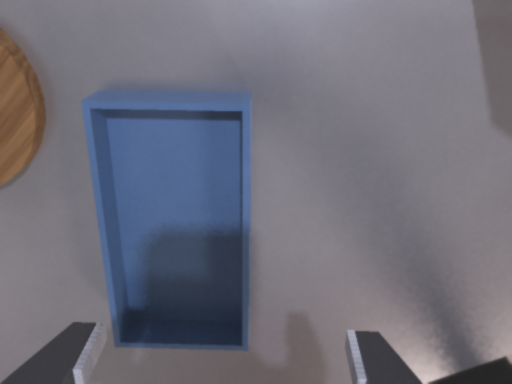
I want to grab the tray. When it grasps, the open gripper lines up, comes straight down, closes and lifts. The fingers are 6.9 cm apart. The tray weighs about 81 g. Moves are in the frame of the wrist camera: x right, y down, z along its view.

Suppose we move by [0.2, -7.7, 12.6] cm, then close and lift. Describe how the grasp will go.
It's held firmly, and lifts cleanly.
